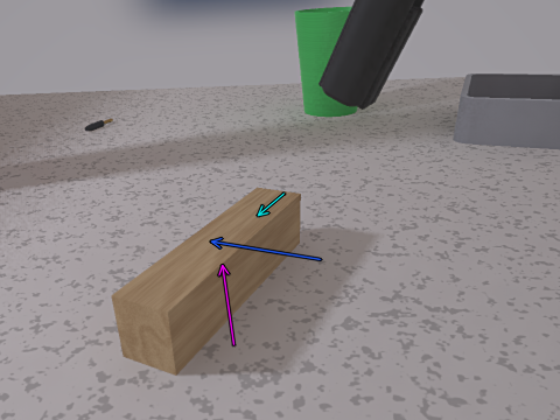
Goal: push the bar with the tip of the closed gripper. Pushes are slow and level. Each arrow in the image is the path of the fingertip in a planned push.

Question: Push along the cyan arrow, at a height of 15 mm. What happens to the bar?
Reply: It slides along with almost no turn.
